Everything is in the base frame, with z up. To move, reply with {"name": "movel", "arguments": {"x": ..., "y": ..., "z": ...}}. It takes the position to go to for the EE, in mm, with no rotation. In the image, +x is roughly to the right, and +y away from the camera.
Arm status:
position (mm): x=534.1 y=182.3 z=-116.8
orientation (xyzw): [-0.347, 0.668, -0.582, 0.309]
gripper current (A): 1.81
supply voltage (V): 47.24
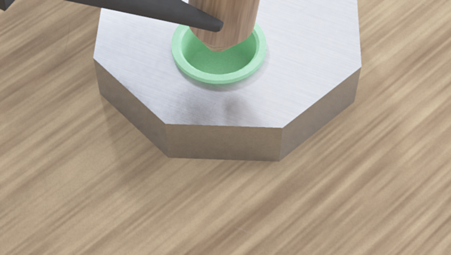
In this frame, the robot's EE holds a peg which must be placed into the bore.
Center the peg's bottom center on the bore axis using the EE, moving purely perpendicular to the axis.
{"name": "movel", "arguments": {"x": 535.7, "y": 190.1, "z": -116.8}}
